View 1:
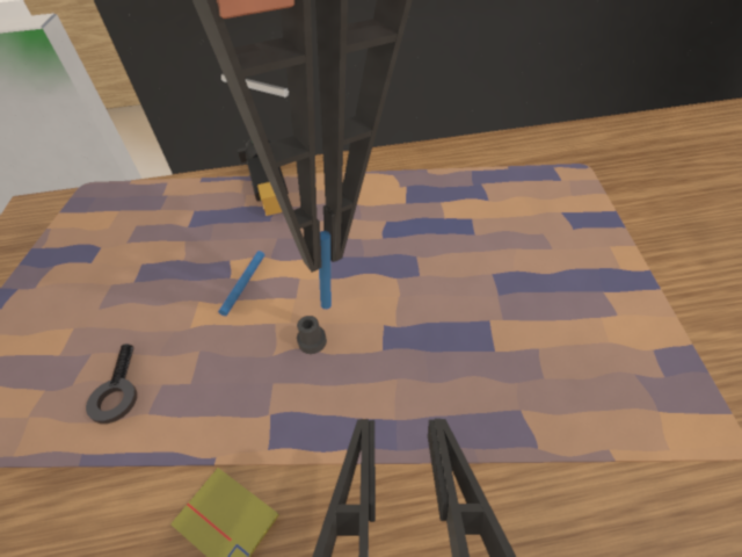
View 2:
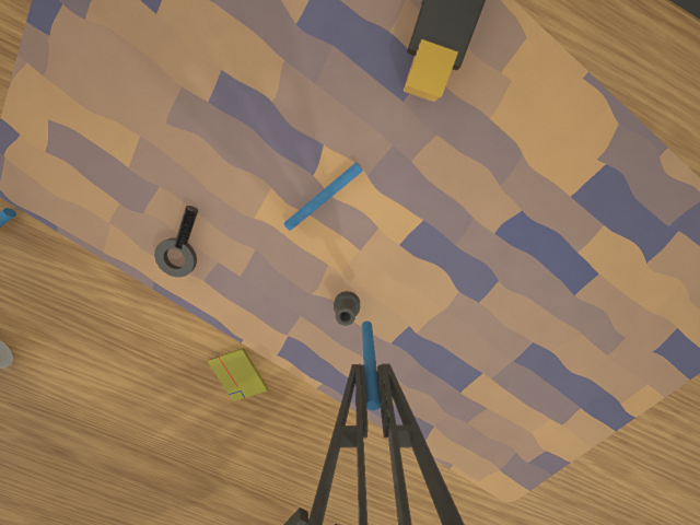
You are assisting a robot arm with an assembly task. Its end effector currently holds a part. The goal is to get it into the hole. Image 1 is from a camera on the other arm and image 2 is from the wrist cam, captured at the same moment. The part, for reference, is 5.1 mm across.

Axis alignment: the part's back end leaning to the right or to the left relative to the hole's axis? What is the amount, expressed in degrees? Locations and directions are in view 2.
Right, 4 deg
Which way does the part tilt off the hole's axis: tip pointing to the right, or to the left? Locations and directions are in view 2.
Left
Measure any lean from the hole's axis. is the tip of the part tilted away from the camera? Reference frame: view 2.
no
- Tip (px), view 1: [326, 305]
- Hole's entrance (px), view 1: [307, 323]
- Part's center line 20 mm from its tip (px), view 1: [325, 277]
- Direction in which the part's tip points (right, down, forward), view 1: [-0.06, 0.64, 0.77]
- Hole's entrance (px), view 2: [345, 317]
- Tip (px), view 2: [366, 325]
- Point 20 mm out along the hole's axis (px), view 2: [341, 340]
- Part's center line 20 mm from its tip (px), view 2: [369, 354]
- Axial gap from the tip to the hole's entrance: 6 mm
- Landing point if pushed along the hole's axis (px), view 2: [366, 318]
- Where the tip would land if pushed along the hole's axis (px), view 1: [327, 313]
